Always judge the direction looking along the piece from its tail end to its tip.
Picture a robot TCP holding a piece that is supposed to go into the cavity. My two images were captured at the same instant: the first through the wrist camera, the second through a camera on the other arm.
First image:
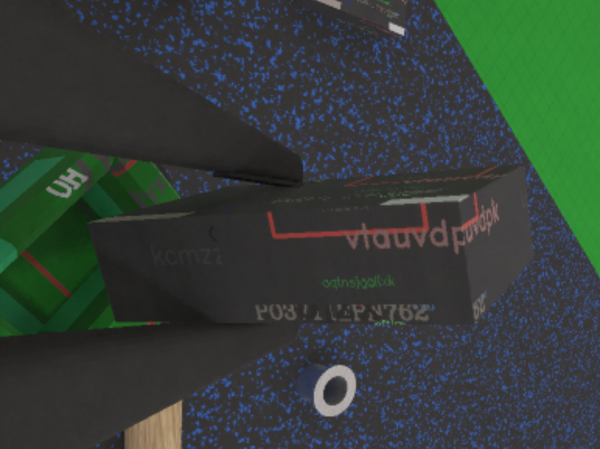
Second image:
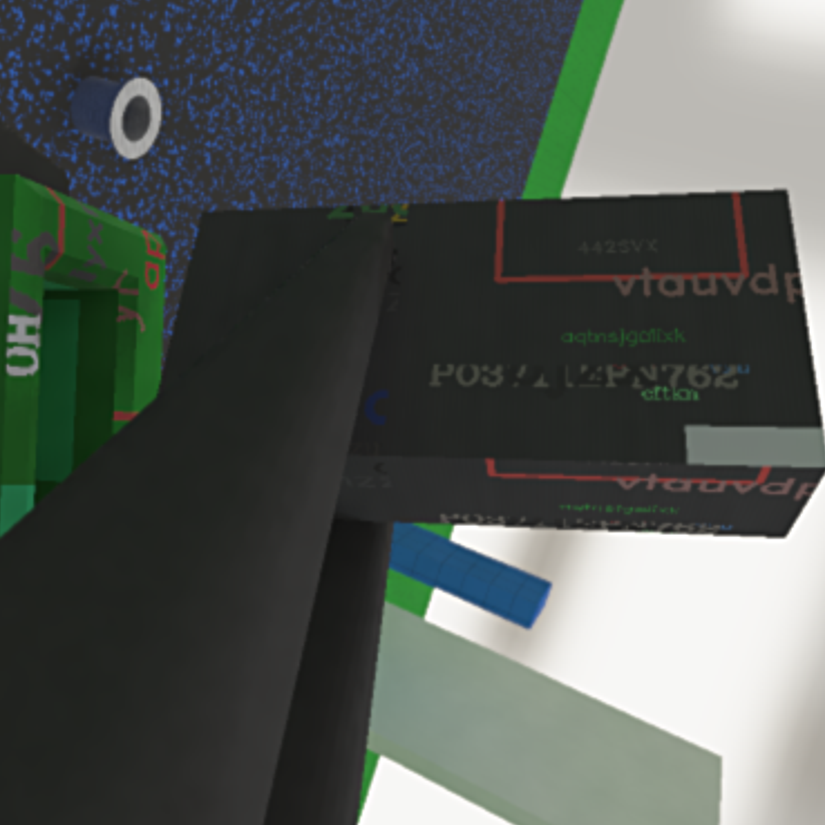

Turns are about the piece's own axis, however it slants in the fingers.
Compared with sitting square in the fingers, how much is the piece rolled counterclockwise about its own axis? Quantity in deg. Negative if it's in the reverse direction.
17

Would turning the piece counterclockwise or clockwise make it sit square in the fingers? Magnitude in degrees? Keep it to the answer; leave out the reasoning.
17° clockwise
